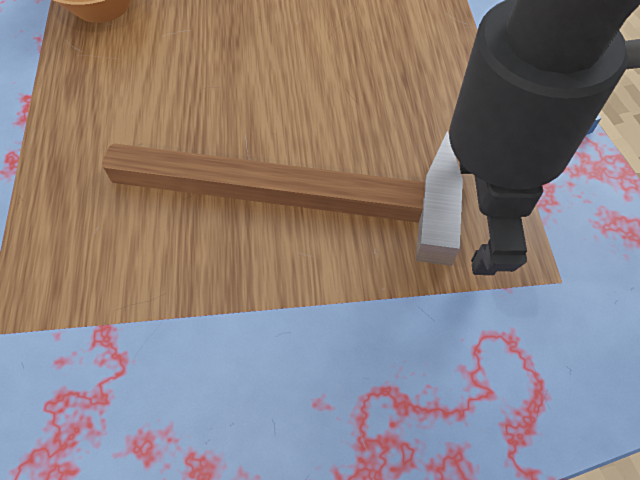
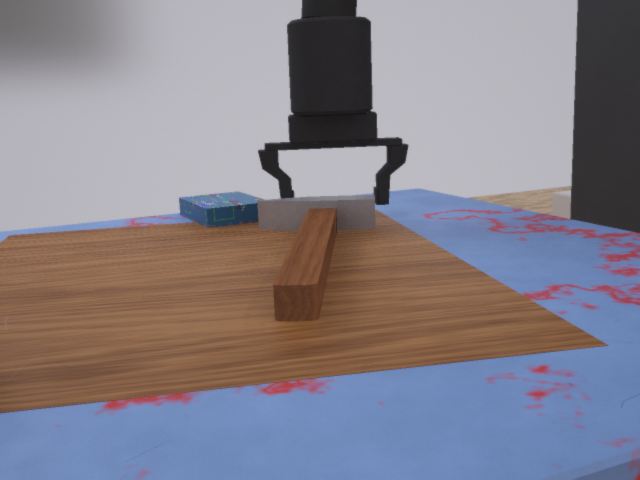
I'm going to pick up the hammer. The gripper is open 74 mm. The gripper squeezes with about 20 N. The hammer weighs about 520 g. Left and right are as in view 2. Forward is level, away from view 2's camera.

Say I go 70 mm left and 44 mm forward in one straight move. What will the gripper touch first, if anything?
The deck of cards
